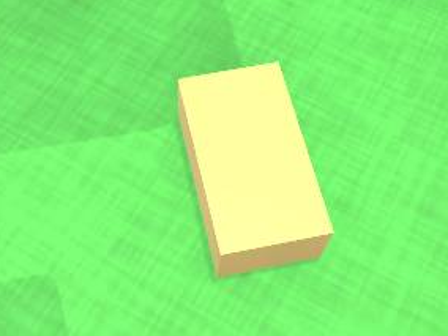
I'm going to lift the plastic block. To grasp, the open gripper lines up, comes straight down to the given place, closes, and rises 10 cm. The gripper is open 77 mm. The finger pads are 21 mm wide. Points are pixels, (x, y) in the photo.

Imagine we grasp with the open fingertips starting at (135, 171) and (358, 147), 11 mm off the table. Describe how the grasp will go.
It's held firmly, and lifts cleanly.
